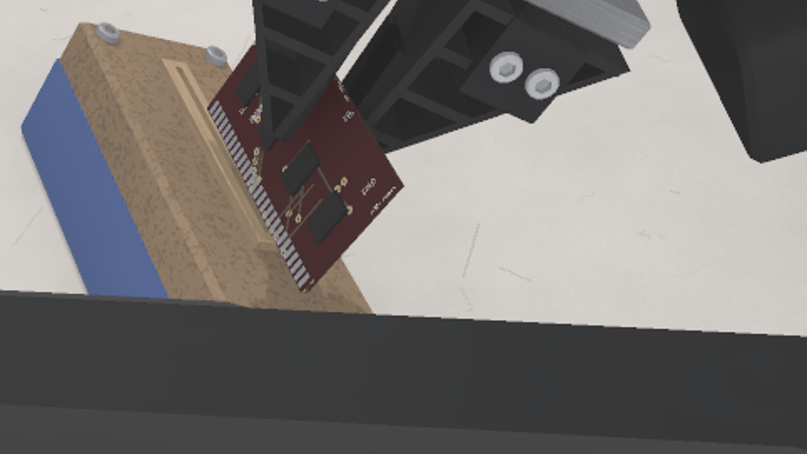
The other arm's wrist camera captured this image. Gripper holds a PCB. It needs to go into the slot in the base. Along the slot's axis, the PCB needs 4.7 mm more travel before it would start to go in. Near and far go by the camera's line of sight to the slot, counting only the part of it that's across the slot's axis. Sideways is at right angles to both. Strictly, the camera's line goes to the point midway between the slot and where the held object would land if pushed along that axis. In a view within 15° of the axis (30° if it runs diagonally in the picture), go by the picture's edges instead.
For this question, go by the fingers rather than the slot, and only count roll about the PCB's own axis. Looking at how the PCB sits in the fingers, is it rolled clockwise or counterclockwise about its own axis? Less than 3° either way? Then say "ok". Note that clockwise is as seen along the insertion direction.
counterclockwise

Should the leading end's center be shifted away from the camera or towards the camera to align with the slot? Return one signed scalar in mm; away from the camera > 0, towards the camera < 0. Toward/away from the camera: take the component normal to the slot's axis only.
19.5

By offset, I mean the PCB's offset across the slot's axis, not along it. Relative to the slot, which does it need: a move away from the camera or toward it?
away

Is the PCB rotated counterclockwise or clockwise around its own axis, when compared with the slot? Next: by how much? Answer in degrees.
1° clockwise
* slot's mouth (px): [221, 145]
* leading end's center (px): [253, 196]
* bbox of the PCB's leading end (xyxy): [207, 111, 304, 291]
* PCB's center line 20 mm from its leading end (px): [306, 129]
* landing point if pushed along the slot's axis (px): [242, 211]
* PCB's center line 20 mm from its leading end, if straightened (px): [303, 128]
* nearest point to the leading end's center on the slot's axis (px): [231, 130]
